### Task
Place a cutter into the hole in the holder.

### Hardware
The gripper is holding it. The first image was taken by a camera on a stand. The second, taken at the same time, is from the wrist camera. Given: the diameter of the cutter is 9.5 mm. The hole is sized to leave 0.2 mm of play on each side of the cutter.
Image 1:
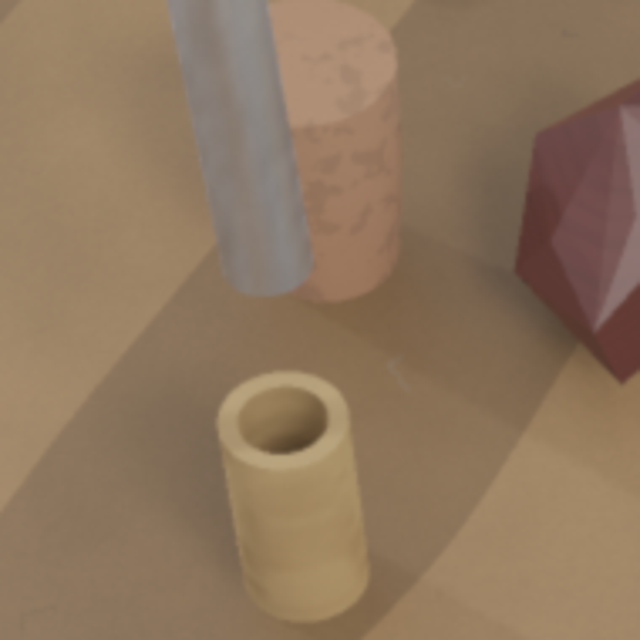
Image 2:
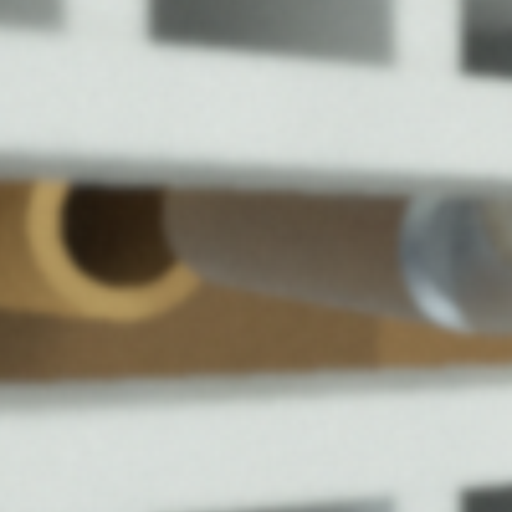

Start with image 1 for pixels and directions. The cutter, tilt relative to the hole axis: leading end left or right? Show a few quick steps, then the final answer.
Leading end at [268, 270]
30 mm back along its center line: [227, 51]
If it were straight, that would be at [236, 57]
The difference has a component of 8.8 px left
At about 10.28 px/mm, that's 8.8 / 10.28 = 0.9 mm
Its rear end leans asin(0.9 / 30) = 2° that way, so its leading end points right
Final answer: right

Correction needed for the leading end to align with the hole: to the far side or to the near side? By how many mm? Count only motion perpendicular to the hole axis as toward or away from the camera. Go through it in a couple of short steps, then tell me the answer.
Image 1: leading end at [268, 270], hole at [283, 420]
Image 2: leading end at [228, 213], hole at [125, 222]
Let g be the gap along the axis, d the offset away from image 1's camera, and s the offset to the right in image 1
s ≈ 0.9 mm
In image 1 it looks 15.6 mm out along the axis: 0.67 g + 0.74 d = 15.6
In image 2 it looks 6.6 mm out along the axis: 0.31 g - 0.79 d - 0.52 s = 6.6
Solving: g = 23.1 mm, d = 0.1 mm
Final answer: near side, 0.1 mm

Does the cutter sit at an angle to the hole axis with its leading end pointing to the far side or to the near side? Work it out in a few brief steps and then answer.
Leading end at [268, 270]
30 mm back along its center line: [227, 51]
If it were straight, that would be at [236, 57]
The difference has a component of 7.2 px to the far side
At about 7.09 px/mm, that's 7.2 / 7.09 = 1.0 mm
Its rear end leans asin(1.0 / 30) = 2° that way, so its leading end points to the near side
Final answer: near side

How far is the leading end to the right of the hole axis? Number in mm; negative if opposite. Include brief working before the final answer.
Leading end at [268, 270], hole at [283, 420]
Gap along the axis ≈ 23.2 mm
Pushed straight in, it lands at [291, 418]
Its miss has a component of 8.2 px right
Scale that way ≈ 9.23 px/mm
Offset = 8.2 / 9.23 = 0.9 mm
Final answer: 0.9
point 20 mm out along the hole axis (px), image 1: [263, 293]
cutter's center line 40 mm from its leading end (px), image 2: [472, 245]
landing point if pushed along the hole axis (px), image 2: [118, 213]

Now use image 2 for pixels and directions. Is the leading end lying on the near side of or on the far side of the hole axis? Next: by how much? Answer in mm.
near side, 0.6 mm
